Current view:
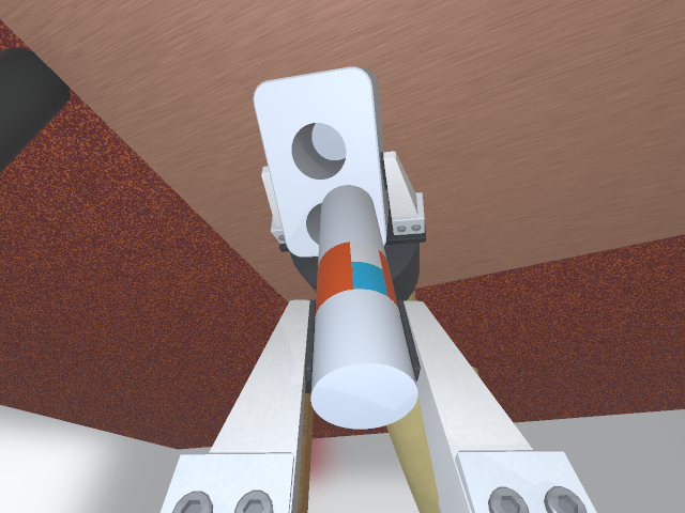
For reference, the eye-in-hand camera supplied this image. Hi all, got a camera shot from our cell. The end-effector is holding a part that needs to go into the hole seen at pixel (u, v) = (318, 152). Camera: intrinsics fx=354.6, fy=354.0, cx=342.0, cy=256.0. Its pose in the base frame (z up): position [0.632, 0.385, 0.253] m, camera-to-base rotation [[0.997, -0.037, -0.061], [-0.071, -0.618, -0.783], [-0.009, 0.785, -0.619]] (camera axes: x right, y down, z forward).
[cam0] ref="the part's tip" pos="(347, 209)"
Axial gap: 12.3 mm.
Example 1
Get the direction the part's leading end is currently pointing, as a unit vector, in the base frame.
[-0.06, -0.31, -0.95]

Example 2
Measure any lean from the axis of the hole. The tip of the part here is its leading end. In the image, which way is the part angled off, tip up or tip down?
Tip up

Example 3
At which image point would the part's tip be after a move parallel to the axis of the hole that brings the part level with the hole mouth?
(351, 199)

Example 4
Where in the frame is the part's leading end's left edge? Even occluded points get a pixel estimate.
(323, 209)

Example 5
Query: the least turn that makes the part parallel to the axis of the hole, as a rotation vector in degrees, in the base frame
[-7, -9, 3]

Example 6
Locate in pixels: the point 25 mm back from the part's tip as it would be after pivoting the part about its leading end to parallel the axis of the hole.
(338, 232)

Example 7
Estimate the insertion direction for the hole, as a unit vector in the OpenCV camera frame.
[0.14, -0.45, 0.88]

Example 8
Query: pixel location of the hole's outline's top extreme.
(317, 122)

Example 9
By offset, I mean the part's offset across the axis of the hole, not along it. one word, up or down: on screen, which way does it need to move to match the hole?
up

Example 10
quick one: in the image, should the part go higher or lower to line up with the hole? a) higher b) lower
a

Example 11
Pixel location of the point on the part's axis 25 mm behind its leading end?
(350, 240)

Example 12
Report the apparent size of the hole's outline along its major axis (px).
58 px

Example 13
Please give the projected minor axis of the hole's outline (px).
54 px

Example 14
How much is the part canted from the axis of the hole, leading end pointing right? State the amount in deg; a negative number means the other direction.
-9.6

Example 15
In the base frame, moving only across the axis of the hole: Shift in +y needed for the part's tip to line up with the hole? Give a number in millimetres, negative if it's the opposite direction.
18.6

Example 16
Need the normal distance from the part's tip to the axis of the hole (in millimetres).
24.7 mm
